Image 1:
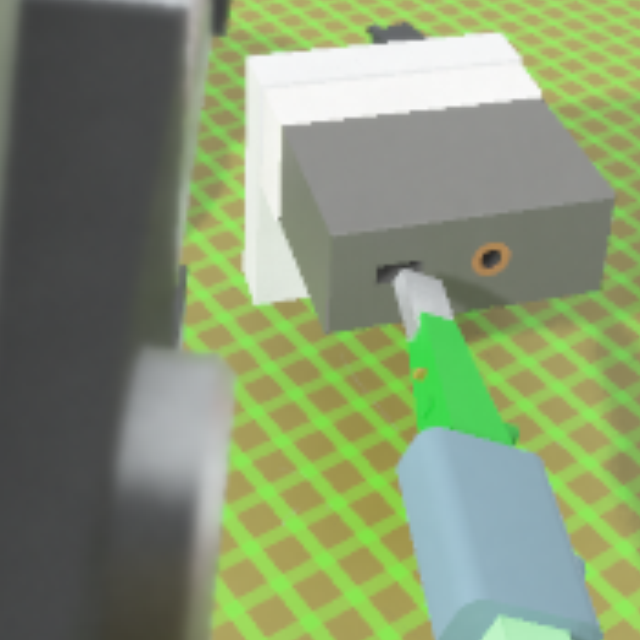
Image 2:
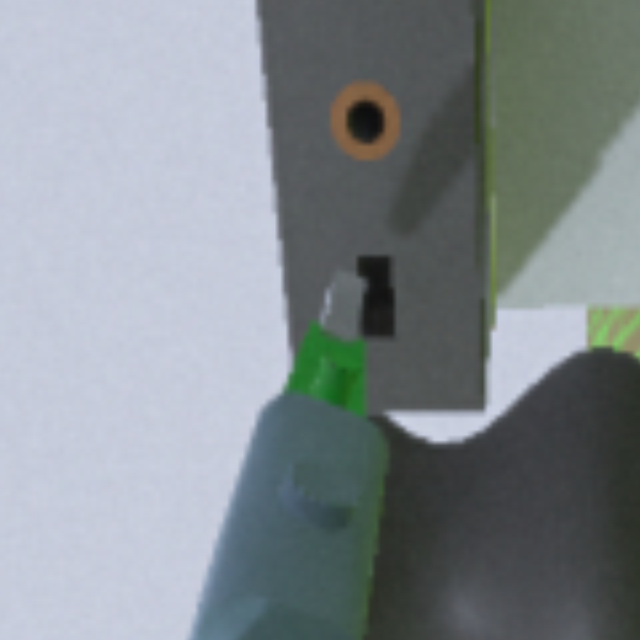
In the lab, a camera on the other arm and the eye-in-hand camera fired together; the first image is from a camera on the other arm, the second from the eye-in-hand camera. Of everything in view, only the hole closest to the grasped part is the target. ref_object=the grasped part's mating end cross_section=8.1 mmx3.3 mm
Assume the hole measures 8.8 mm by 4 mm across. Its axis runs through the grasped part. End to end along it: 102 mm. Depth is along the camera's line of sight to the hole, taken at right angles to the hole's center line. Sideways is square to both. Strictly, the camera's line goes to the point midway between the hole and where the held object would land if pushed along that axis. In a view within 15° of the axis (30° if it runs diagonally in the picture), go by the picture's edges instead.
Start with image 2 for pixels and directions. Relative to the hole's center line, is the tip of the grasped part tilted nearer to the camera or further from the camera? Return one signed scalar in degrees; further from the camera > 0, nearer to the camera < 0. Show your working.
Tip at (339, 307)
50 mm back along its center line: (287, 552)
If it were straight, that would be at (278, 473)
The difference has a component of 73.3 px further from the camera
At about 11.31 px/mm, that's 73.3 / 11.31 = 6.5 mm
Its tail end leans asin(6.5 / 50) = 7° that way, so its tip points nearer to the camera
So: -7
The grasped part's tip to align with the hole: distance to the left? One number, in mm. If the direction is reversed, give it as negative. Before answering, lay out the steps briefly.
Tip at (339, 307), hole at (376, 297)
Gap along the axis ≈ 7.0 mm
Pushed straight in, it lands at (346, 290)
Its miss has a component of 31.1 px to the left
Scale that way ≈ 9.1 px/mm
Offset = 31.1 / 9.1 = 3.4 mm
So: -3.4
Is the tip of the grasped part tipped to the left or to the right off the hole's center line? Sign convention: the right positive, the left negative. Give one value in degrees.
-3
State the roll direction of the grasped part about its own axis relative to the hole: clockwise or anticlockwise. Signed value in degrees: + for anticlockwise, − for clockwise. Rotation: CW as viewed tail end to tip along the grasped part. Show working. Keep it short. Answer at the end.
Across its tip, its midline runs from (326, 301) to (353, 312)
Matched to the hole, that would run from (325, 307) to (354, 307)
So it's rolled about 24° clockwise
So: -24
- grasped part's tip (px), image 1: (417, 280)
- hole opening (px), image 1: (399, 272)
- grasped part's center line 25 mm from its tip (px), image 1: (445, 379)
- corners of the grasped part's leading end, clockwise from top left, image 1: (402, 267), (440, 280), (432, 293), (394, 281)
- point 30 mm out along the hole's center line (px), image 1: (455, 385)
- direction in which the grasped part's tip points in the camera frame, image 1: [-0.16, -0.46, 0.87]
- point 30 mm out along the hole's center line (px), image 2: (351, 379)
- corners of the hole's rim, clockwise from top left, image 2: (356, 256), (391, 256), (396, 337), (361, 337)
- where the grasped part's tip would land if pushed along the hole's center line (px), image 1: (404, 256)
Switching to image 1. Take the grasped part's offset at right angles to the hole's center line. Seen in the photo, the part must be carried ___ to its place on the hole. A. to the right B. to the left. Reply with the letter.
B
